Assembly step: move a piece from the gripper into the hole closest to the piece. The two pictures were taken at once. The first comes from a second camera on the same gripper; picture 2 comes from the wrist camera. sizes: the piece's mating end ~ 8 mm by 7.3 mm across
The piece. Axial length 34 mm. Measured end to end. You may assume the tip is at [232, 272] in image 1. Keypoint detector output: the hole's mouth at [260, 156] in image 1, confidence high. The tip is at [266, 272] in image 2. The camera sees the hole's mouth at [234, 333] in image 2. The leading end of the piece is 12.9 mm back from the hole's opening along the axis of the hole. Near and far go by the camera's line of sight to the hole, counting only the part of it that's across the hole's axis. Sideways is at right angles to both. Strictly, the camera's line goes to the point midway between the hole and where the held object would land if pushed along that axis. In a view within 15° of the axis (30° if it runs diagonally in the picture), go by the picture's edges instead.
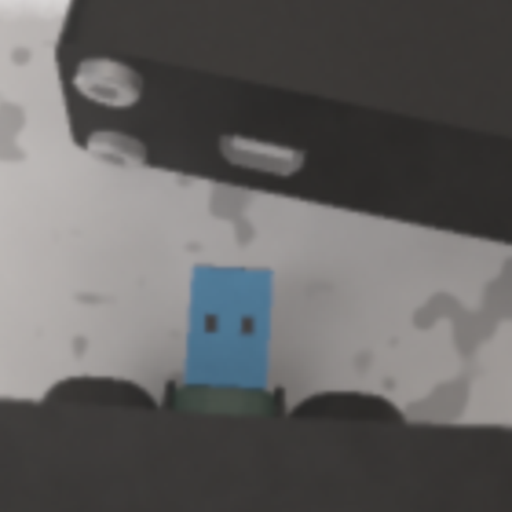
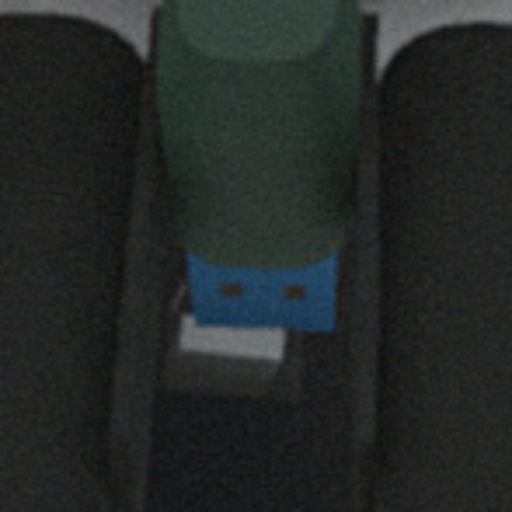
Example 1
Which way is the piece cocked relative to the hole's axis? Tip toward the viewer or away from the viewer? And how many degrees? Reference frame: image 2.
Toward, 2°
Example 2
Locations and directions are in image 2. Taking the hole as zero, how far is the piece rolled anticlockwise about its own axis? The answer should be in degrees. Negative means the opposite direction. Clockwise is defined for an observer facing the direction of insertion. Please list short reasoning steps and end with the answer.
Across its tip, its midline runs from [197, 271] to [335, 274]
Matched to the hole, that would run from [198, 269] to [335, 275]
So it's rolled about 1° anticlockwise
Answer: 1
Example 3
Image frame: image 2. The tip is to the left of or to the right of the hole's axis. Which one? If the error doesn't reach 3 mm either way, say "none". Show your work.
Tip at [266, 272], hole at [234, 333]
Gap along the axis ≈ 12.9 mm
Pushed straight in, it lands at [237, 336]
Its miss has a component of 3.8 px to the right
Scale that way ≈ 16.03 px/mm
Offset = 3.8 / 16.03 = 0.2 mm
Answer: none
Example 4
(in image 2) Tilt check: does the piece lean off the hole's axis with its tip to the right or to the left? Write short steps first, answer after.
Tip at [266, 272]
30 mm back along its center line: [258, 24]
If it were straight, that would be at [354, 81]
The difference has a component of 111.5 px to the left
At about 20.63 px/mm, that's 111.5 / 20.63 = 5.4 mm
Its tail end leans asin(5.4 / 30) = 10° that way, so its tip points to the right
Answer: Right
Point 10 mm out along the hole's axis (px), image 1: [240, 246]
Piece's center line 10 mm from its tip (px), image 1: [226, 371]
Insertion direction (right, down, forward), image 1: [0.23, -0.89, 0.40]
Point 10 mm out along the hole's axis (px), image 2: [256, 285]
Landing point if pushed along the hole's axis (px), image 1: [259, 155]
